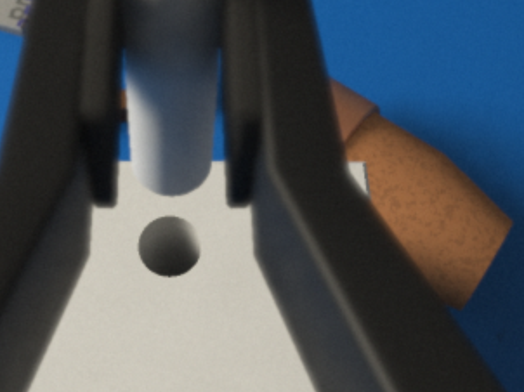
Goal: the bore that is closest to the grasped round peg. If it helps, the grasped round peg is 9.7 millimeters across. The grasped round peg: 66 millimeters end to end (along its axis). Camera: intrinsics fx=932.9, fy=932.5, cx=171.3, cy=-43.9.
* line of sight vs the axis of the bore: 23°
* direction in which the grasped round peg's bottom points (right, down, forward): [0.00, 0.65, 0.76]
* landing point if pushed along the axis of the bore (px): (171, 286)
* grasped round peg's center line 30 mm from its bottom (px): (171, 7)
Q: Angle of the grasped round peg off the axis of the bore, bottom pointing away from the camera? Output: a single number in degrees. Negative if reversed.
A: 0
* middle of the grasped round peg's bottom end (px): (171, 159)
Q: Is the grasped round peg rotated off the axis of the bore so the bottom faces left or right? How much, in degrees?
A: 0°
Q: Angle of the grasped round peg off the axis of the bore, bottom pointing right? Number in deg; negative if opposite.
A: 0
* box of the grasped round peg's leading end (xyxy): [131, 124, 211, 196]
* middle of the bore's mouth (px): (169, 245)
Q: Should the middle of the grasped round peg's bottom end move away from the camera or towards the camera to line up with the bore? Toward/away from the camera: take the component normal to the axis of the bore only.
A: away
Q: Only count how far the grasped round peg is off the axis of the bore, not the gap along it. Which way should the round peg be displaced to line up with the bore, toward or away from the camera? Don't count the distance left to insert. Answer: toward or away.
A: away
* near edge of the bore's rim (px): (169, 277)
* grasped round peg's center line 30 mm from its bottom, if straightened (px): (171, 7)
